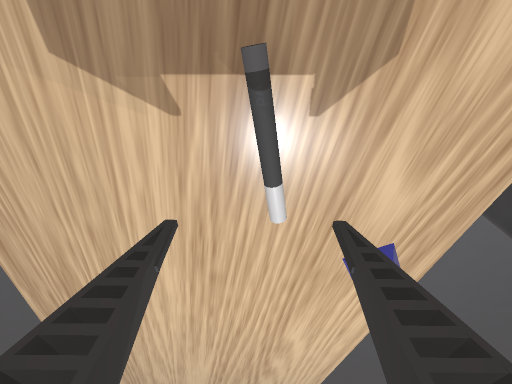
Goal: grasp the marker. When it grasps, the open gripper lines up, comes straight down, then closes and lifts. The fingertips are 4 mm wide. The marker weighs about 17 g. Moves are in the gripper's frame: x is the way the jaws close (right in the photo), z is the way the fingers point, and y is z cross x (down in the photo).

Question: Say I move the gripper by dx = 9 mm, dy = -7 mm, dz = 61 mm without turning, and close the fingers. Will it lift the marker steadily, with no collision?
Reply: No.
